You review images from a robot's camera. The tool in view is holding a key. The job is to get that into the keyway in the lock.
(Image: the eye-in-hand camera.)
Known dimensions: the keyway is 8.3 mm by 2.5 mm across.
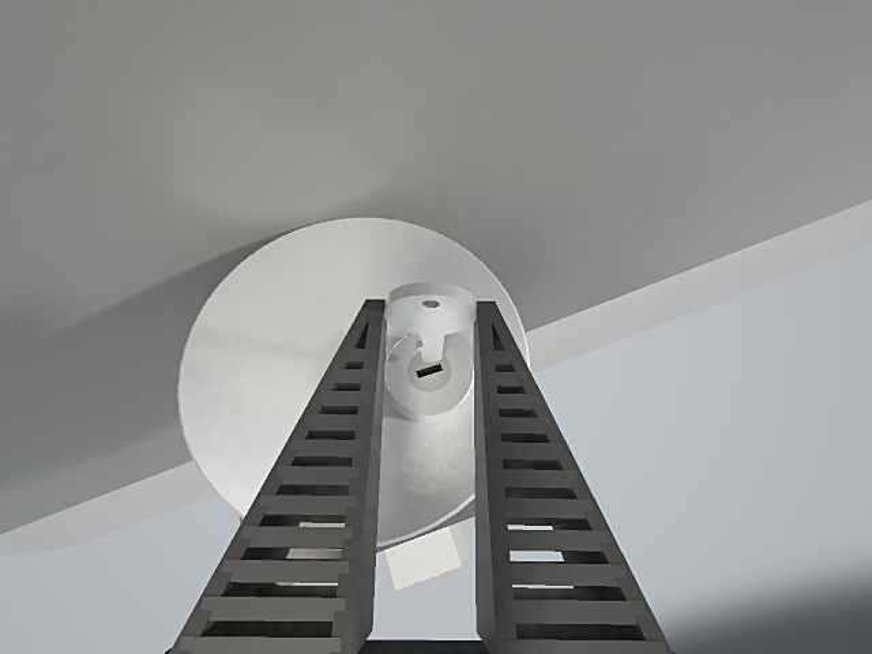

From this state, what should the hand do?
Turn the key 20° anticlockwise, as seen from its back end. Shift the key 0.6 mm to the right and 2.1 mm toward the viewer. Then slide it straight in.
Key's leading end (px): (428, 359)
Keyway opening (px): (429, 370)
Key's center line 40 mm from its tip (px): (431, 298)
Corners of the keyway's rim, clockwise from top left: (415, 371), (440, 363), (443, 370), (418, 378)
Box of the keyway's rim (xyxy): [415, 363, 443, 378]
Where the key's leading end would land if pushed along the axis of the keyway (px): (427, 364)
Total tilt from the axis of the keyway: 0°
